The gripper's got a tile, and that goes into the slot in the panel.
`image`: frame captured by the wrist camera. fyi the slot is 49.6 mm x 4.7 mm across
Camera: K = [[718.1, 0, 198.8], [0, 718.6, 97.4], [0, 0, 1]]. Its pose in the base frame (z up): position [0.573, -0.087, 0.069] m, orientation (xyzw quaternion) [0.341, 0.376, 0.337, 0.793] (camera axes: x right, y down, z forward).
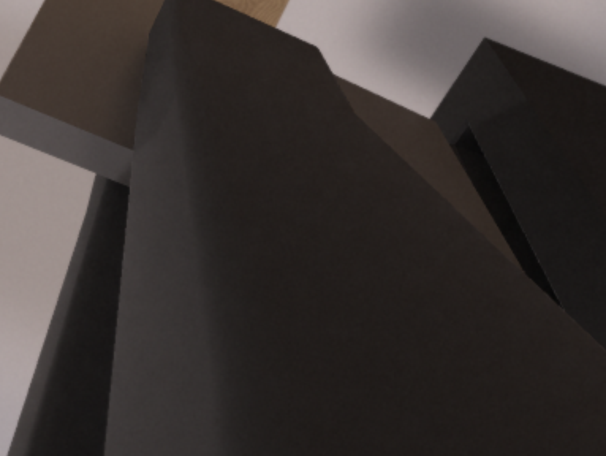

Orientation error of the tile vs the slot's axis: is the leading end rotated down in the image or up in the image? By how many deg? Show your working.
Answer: Leading end at [475, 213]
50 mm back along its center line: [178, 82]
If it were straight, that would be at [167, 101]
The difference has a component of 21.5 px up in the image
At about 7.18 px/mm, that's 21.5 / 7.18 = 3.0 mm
Its tail end leans asin(3.0 / 50) = 3° that way, so its leading end points down in the image
Answer: Down, 3°

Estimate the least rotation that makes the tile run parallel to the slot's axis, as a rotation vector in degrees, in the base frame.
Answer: [-4, 2, 1]

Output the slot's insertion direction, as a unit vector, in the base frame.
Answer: [0.48, 0.88, 0.00]

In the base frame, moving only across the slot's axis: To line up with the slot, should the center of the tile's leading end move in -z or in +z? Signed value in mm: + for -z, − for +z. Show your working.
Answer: Move down in the image ≈ 0.0 mm, along [-0.45, 0.24, 0.86]
Move away from the camera ≈ 0.1 mm, along [0.75, -0.41, 0.51]
z: 0.0 × 0.86 + 0.1 × 0.51 = 0.1 mm
Answer: -0.1

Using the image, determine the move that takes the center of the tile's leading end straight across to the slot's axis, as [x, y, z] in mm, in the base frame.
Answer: [0.1, 0.0, 0.0]

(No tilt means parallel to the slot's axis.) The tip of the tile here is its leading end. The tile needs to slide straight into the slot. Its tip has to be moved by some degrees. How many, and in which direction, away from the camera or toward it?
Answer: 4 degrees, toward the camera.

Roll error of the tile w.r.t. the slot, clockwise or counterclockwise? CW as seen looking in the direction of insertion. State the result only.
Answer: Counterclockwise

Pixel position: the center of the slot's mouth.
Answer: [501, 222]

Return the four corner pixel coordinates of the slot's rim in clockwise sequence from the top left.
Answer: [465, 123], [576, 342], [552, 366], [451, 143]

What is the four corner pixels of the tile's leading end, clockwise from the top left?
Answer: [436, 121], [556, 325], [533, 348], [422, 140]

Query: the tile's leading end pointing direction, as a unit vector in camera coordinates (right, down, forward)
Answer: [0.90, 0.39, 0.21]

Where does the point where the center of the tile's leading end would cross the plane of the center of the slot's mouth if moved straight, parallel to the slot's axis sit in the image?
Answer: [501, 222]

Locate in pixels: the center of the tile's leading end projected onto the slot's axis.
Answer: [475, 213]
